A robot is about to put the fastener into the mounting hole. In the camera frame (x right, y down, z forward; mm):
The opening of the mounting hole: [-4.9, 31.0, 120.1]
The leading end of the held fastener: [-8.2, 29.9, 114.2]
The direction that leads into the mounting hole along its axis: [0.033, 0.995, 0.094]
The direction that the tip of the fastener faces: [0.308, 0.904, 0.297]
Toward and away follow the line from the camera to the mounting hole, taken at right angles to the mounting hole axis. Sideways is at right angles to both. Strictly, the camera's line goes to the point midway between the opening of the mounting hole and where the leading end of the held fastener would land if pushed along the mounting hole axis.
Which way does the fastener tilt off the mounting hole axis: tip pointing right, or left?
right
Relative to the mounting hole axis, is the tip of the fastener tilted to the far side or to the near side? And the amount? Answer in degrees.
far side, 11°
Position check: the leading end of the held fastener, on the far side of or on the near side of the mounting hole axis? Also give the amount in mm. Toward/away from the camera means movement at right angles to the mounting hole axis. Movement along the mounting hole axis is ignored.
near side, 6 mm
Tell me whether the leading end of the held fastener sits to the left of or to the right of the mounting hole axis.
left
